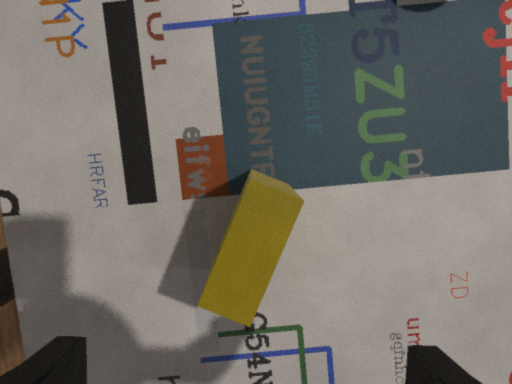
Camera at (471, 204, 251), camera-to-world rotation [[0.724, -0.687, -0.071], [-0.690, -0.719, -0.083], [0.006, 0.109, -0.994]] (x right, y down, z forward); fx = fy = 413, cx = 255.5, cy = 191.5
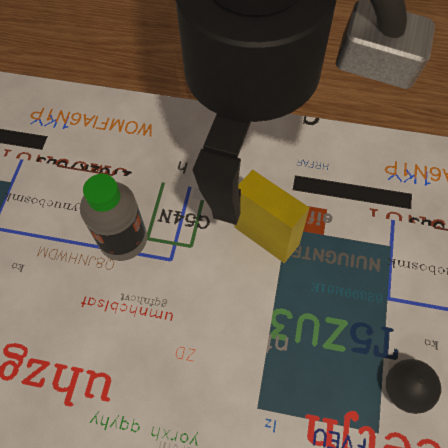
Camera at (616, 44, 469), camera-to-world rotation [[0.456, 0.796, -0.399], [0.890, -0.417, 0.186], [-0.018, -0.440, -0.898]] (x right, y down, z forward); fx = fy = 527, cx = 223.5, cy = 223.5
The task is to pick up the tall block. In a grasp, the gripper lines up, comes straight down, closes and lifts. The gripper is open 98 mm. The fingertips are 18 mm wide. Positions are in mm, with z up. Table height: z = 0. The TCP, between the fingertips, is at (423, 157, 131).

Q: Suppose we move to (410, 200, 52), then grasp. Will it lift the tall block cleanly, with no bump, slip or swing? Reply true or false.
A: false
